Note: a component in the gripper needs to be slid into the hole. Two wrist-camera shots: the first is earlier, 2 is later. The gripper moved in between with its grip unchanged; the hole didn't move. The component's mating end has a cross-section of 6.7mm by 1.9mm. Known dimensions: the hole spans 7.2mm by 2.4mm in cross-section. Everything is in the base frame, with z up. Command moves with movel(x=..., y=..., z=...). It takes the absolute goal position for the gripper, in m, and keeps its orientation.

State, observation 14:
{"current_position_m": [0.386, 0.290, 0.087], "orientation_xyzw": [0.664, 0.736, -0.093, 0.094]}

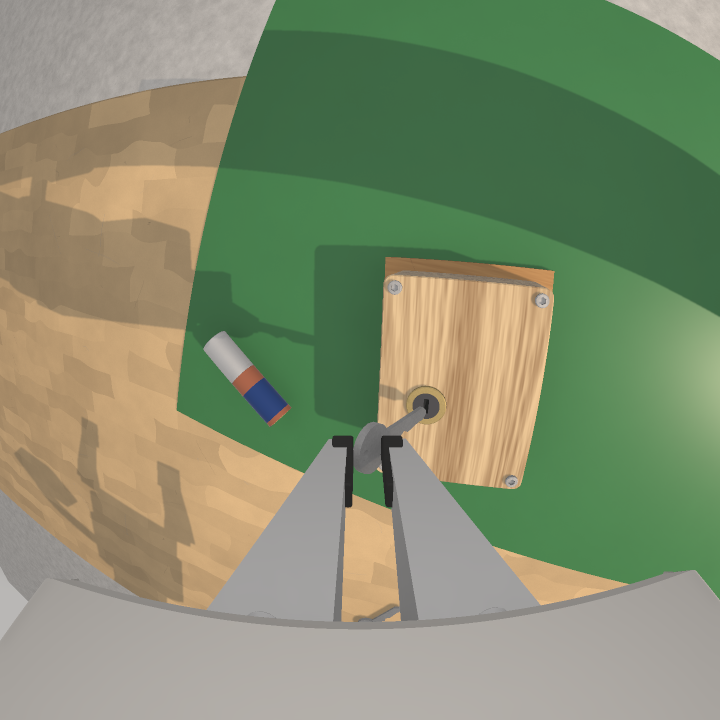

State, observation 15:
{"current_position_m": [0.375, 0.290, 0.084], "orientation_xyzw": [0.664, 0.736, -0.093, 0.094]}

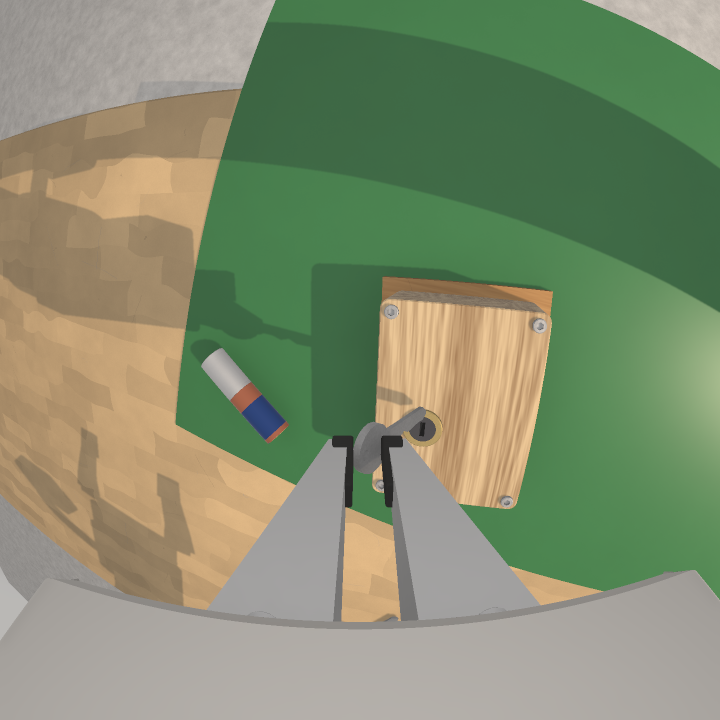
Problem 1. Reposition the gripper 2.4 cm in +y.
movel(x=0.375, y=0.314, z=0.084)
